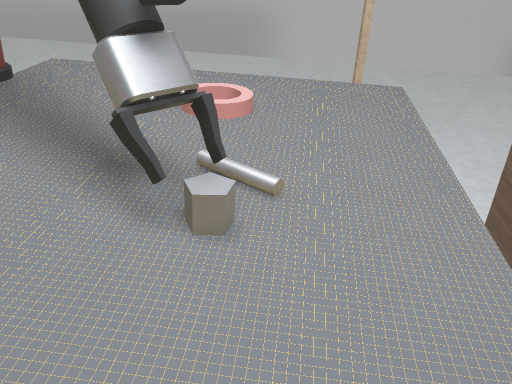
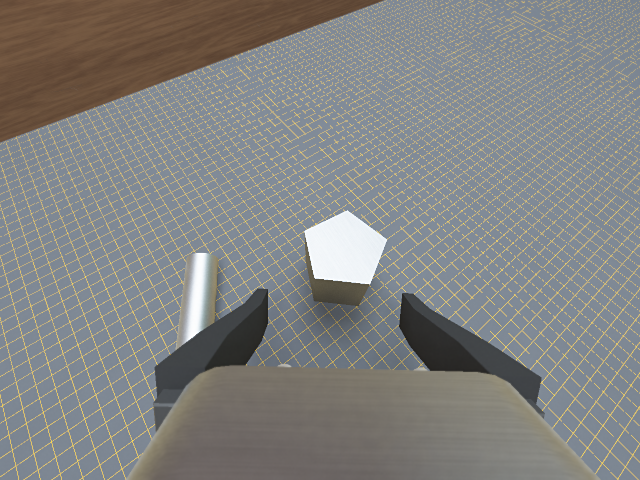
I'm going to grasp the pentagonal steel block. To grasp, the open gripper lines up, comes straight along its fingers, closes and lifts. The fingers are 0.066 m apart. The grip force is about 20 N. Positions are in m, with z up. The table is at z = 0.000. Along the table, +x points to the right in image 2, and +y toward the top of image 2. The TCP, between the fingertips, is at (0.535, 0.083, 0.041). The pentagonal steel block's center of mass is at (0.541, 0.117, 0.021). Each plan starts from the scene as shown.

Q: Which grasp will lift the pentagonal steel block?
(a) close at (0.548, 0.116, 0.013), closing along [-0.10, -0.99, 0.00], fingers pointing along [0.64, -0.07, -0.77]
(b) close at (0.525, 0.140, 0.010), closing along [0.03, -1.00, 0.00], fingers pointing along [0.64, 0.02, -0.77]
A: (a)

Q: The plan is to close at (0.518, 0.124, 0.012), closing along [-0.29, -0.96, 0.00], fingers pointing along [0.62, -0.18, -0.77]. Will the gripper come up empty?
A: Yes.

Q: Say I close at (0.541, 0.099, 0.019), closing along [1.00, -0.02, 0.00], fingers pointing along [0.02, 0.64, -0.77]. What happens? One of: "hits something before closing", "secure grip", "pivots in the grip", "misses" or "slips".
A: secure grip

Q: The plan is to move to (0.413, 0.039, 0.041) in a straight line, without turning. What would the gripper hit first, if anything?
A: Nothing

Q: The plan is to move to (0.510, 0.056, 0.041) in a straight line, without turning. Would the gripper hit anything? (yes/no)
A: no

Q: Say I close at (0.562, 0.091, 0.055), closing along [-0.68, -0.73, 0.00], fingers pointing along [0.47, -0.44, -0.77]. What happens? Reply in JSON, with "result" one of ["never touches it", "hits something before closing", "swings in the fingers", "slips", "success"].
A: {"result": "never touches it"}

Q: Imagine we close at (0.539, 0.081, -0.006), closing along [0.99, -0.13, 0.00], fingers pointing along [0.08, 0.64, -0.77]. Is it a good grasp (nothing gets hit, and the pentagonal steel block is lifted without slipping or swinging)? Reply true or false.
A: false

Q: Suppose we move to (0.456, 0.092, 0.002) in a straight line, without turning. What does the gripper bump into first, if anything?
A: The steel rod

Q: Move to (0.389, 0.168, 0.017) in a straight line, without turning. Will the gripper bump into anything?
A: Yes.

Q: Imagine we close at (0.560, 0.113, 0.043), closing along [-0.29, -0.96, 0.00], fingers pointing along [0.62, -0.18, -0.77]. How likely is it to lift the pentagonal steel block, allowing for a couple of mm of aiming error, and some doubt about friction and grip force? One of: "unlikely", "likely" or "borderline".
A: borderline
